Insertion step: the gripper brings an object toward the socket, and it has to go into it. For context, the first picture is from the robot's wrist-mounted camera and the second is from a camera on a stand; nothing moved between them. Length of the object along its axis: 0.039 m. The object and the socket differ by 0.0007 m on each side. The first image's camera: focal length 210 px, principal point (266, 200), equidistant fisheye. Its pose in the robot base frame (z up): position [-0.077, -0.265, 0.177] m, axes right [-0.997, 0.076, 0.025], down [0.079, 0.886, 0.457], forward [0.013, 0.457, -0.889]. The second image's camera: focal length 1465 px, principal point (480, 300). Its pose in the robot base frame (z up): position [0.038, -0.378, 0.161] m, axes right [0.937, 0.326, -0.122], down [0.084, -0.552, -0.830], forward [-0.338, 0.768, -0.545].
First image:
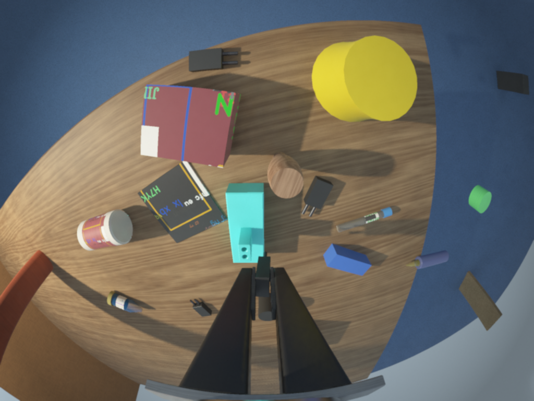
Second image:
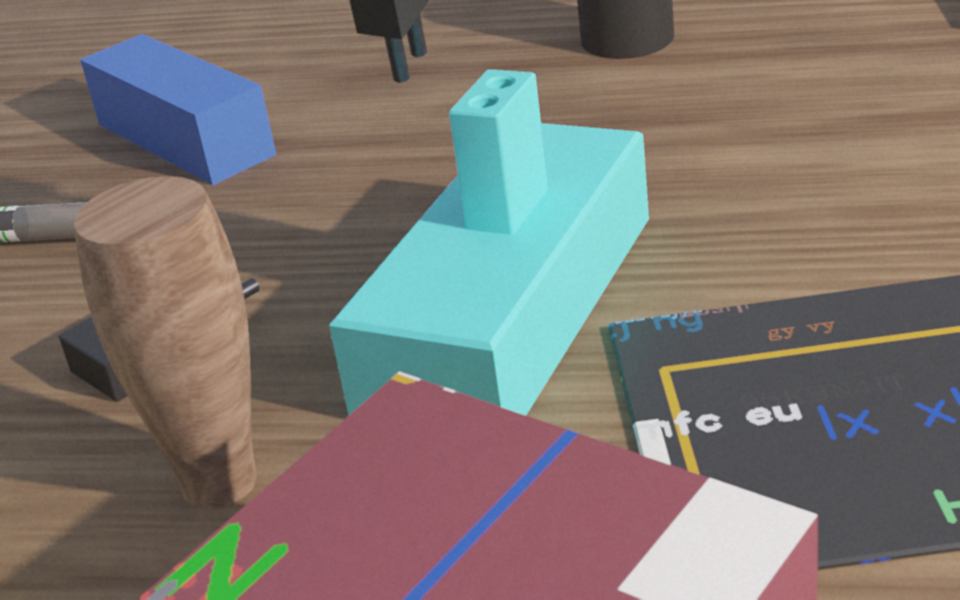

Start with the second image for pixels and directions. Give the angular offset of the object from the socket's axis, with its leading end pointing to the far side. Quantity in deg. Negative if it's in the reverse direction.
11

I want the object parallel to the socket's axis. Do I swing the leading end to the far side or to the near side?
Near side

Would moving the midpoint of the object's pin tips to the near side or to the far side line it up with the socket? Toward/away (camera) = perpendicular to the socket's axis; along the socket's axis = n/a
Near side

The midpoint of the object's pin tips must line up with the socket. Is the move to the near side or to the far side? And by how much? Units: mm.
9 mm to the near side
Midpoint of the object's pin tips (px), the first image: (265, 257)
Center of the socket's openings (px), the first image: (244, 253)
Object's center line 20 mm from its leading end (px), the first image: (263, 271)
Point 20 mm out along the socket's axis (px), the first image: (243, 270)
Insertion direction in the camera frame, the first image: [-0.02, -0.46, 0.89]
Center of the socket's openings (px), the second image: (492, 91)
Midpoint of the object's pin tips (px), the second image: (410, 64)
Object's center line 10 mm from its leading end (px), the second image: (401, 19)
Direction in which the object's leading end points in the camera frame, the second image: [0.13, 0.70, 0.70]
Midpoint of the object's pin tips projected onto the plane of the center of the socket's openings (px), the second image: (413, 82)
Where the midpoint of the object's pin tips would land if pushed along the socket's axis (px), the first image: (265, 254)

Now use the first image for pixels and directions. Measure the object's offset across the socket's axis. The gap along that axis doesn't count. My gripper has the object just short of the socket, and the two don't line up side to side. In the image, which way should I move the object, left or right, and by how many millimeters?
Left, 17 mm

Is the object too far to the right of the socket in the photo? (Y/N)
Y
